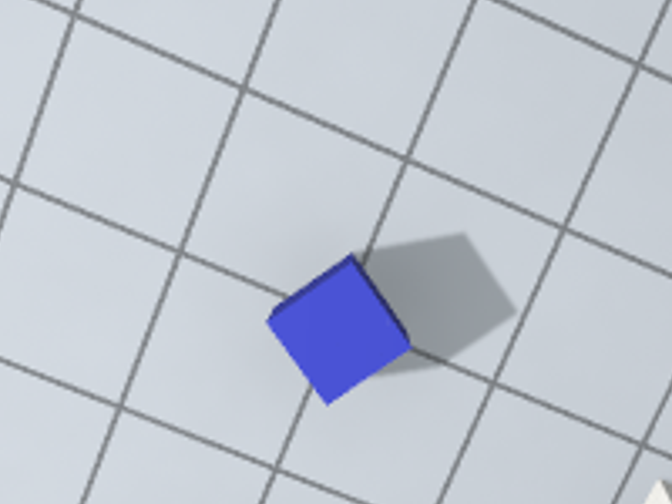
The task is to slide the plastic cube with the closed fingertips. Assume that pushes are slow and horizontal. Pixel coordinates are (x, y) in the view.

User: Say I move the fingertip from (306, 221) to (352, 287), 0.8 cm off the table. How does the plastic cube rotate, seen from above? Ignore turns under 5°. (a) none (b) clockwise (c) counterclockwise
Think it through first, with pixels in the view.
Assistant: In the view, it goes mostly down.
The center of mass is at (339, 326). Projected to the push's height, it's at (340, 322).
The push's line passes right of the center of mass.
Pushing down, right of the center of mass, turns it clockwise.
Answer: b
